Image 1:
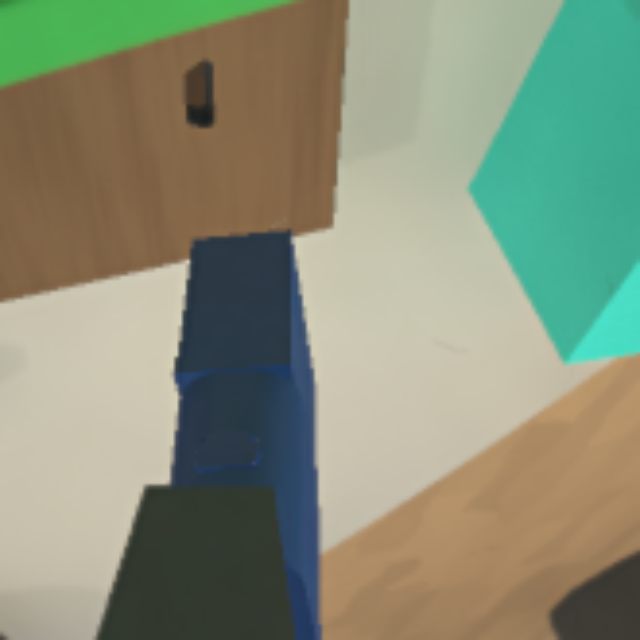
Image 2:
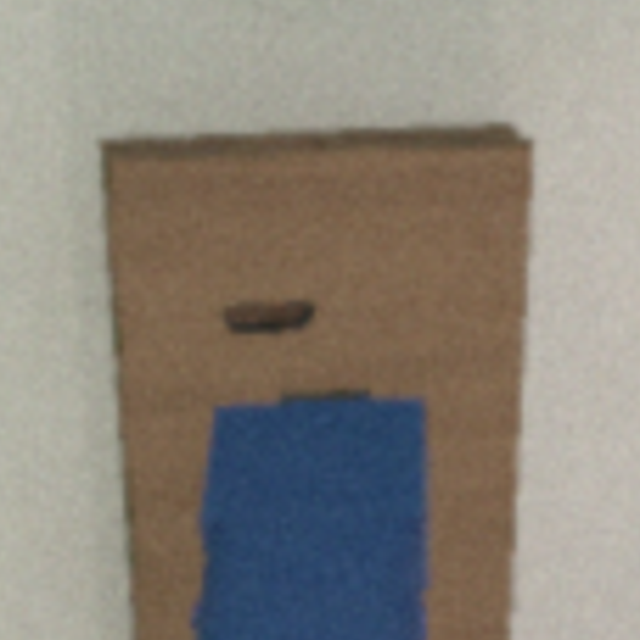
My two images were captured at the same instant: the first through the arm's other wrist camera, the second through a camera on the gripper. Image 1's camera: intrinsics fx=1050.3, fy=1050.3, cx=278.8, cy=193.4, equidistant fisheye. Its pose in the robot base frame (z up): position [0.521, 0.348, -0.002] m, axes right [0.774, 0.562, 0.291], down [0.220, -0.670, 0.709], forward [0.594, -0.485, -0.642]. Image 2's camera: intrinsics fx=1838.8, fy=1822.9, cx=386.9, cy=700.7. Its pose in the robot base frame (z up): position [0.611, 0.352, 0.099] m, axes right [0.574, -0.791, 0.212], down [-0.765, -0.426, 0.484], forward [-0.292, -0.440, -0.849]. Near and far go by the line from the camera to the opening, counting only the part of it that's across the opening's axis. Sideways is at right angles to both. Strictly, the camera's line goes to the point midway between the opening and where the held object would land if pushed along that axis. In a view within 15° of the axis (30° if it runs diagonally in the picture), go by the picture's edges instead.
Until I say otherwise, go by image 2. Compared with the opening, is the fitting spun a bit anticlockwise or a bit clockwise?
anticlockwise

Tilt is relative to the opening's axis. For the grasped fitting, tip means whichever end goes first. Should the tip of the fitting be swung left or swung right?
It should be swung left.

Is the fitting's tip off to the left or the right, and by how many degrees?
The right, 19°

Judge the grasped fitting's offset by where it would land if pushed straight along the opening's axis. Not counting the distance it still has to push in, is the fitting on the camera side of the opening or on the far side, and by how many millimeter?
On the far side, 0.9 mm.

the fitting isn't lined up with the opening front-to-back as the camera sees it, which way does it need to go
forward, toward the camera

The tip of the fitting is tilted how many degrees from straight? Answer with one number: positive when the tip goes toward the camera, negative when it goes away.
+11°

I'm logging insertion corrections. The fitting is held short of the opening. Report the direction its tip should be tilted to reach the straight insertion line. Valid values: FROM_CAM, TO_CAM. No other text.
FROM_CAM
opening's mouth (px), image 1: [199, 96]
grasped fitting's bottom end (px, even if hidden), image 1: [259, 274]
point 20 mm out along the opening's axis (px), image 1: [249, 232]
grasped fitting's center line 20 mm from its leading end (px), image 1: [252, 433]
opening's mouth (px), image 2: [269, 318]
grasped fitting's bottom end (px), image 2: [326, 398]
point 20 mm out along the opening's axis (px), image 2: [302, 382]
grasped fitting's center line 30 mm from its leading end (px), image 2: [311, 623]
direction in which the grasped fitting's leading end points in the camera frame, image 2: [0.02, -0.73, 0.68]
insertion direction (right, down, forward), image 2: [-0.21, -0.48, 0.85]
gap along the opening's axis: 24.0 mm
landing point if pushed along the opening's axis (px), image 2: [283, 319]
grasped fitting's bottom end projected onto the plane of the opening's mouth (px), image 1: [197, 107]
